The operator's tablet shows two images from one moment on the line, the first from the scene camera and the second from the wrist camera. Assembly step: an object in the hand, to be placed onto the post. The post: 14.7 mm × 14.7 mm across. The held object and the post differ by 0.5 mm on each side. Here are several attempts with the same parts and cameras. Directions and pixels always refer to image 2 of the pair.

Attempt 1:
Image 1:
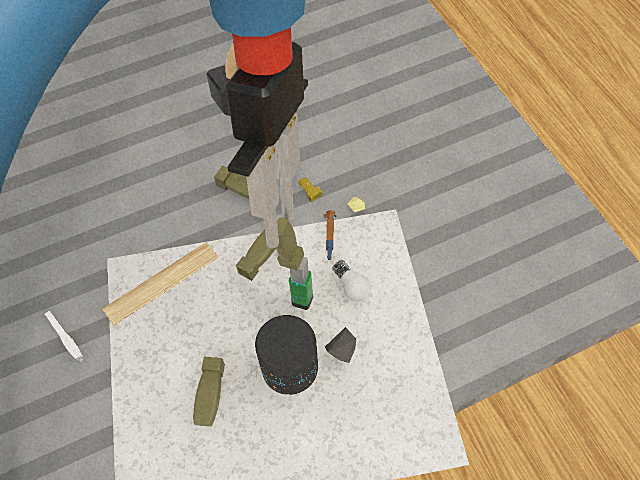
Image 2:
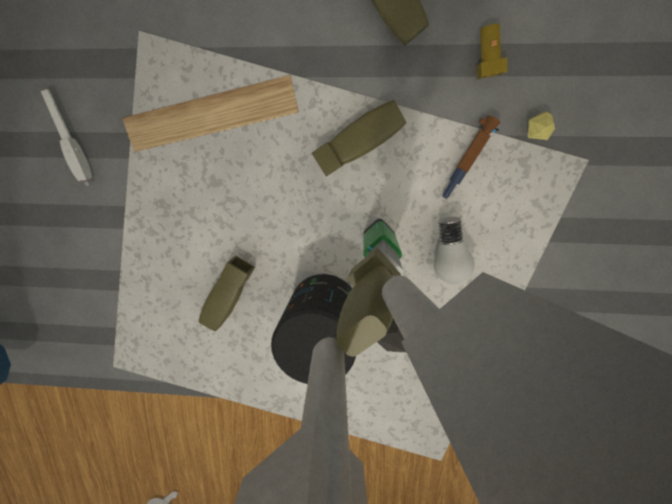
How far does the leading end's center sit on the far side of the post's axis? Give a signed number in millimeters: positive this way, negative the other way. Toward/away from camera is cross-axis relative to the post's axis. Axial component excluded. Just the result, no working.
-2.6

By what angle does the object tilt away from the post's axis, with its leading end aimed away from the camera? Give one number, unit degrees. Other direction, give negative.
1

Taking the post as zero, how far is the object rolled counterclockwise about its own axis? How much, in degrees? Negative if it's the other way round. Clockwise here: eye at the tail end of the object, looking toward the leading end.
-2
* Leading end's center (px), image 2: (375, 272)
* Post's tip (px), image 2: (385, 270)

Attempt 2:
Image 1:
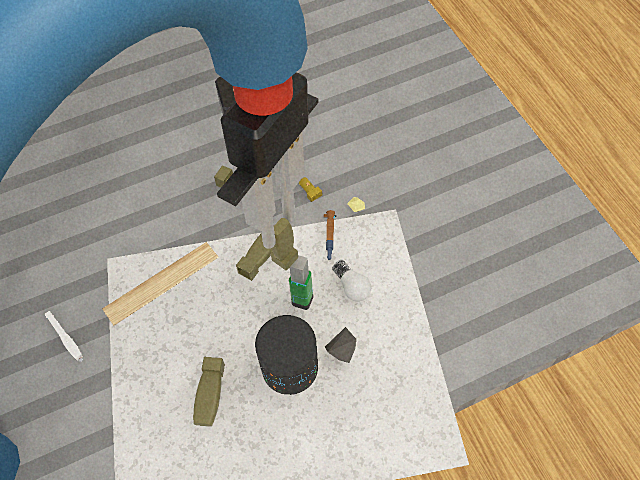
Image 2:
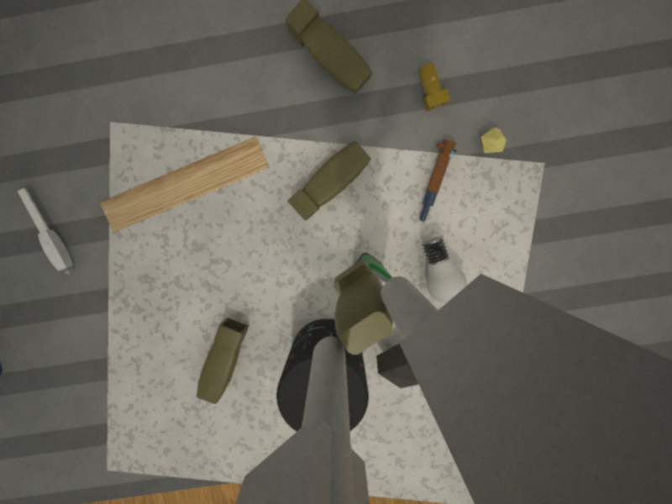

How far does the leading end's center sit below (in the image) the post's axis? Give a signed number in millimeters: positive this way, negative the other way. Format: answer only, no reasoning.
-7.1

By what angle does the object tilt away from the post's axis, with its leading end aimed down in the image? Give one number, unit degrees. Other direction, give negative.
-3

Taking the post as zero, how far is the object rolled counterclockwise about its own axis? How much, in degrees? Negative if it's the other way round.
-19
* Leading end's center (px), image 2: (358, 282)
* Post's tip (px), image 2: (379, 295)

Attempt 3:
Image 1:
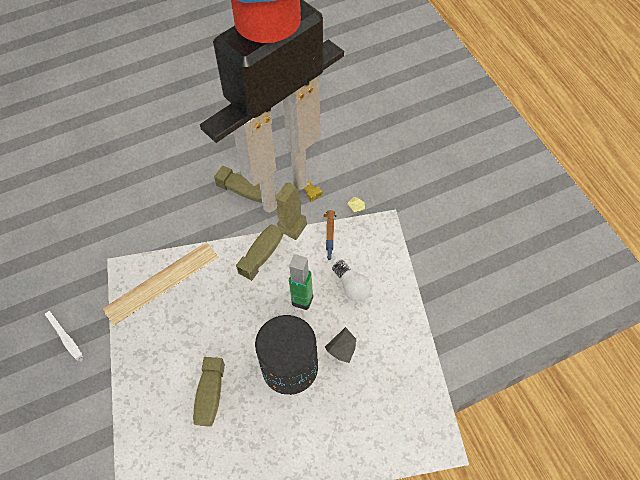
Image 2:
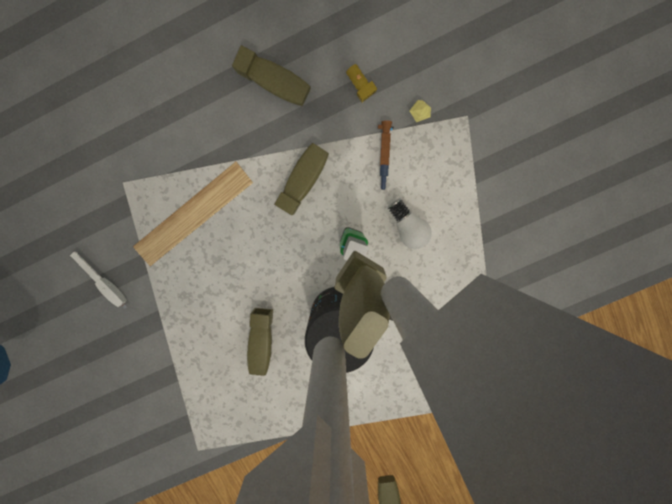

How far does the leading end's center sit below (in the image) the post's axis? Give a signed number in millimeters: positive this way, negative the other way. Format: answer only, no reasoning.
0.4

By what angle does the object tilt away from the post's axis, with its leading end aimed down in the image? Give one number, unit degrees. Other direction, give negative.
-6

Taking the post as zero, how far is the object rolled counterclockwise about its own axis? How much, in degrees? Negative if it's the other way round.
-12
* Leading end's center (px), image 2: (359, 273)
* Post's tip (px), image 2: (356, 253)

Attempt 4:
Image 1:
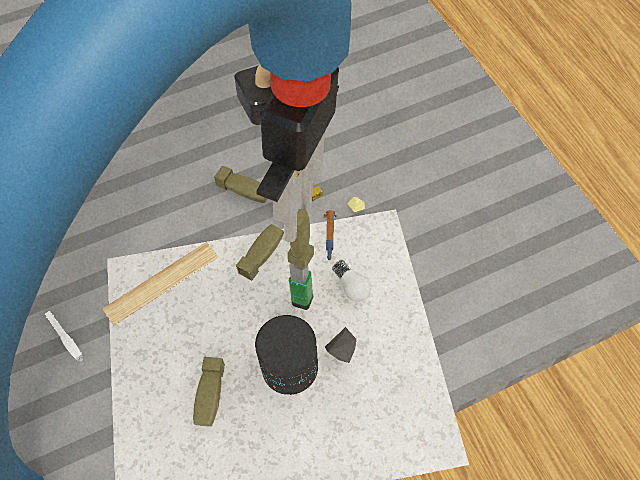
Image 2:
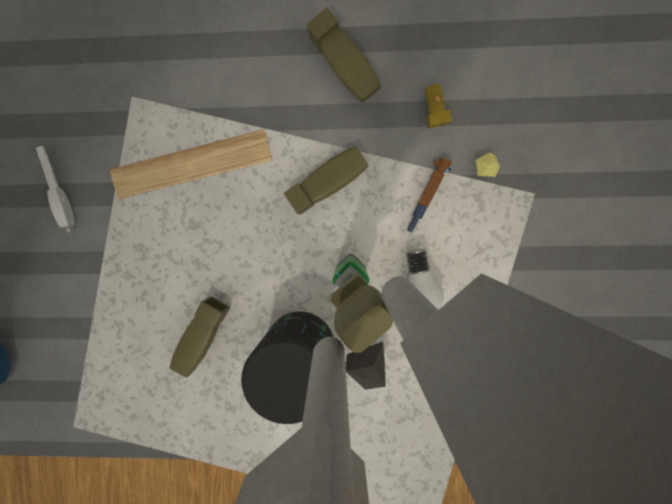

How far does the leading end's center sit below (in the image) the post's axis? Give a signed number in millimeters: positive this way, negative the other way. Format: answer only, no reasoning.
2.2

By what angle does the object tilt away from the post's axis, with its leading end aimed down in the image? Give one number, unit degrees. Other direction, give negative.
4

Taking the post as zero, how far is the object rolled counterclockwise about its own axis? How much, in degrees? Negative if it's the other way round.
-6
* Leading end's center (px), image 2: (354, 297)
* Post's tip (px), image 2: (350, 290)
